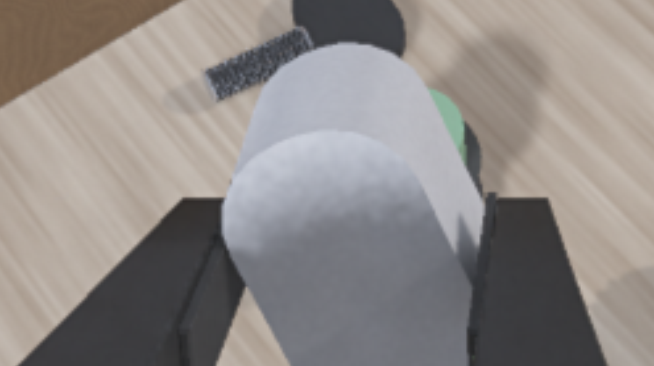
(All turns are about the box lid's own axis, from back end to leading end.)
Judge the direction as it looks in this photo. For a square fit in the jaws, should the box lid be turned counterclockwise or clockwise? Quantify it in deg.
clockwise, 22°
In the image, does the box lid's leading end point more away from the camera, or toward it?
away
